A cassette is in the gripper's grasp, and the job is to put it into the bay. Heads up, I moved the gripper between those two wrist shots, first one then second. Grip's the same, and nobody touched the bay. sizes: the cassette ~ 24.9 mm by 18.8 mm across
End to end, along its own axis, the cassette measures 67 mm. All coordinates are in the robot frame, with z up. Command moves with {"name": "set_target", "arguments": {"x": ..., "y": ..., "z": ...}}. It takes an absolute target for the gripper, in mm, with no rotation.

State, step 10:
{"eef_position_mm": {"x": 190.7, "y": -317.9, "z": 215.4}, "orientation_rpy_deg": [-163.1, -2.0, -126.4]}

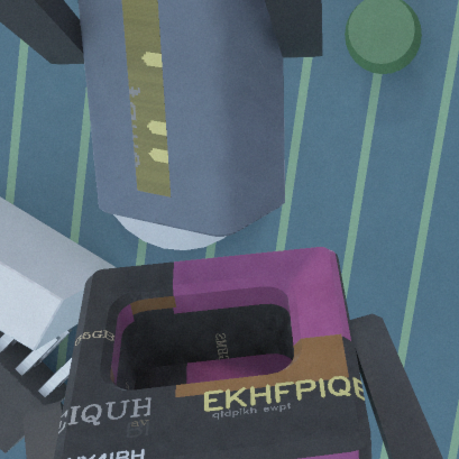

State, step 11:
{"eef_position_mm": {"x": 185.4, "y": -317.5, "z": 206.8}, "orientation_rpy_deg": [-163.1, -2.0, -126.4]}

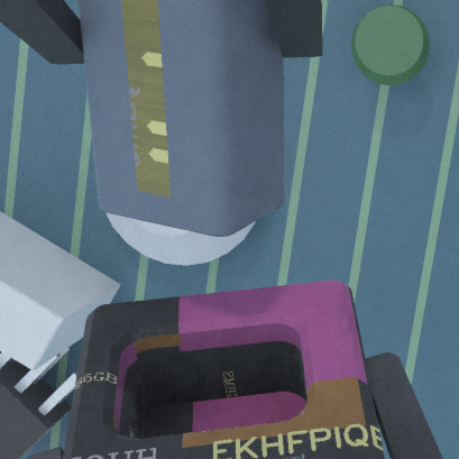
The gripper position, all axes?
{"x": 185.4, "y": -317.5, "z": 206.8}

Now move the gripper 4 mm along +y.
{"name": "set_target", "arguments": {"x": 185.4, "y": -313.5, "z": 206.8}}

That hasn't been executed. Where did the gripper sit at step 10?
{"x": 190.7, "y": -317.9, "z": 215.4}
